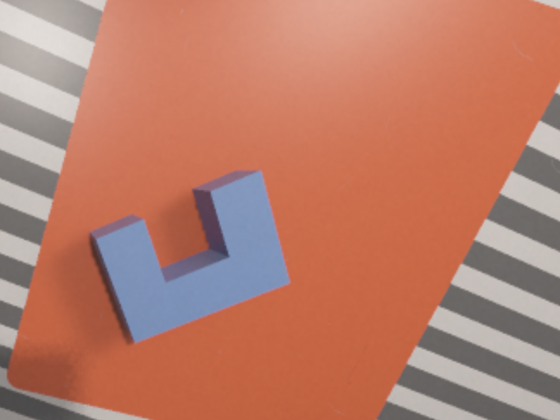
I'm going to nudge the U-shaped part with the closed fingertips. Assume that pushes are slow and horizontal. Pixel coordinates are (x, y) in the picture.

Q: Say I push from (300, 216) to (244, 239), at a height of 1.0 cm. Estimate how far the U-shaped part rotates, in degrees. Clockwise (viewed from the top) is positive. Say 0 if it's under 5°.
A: 0
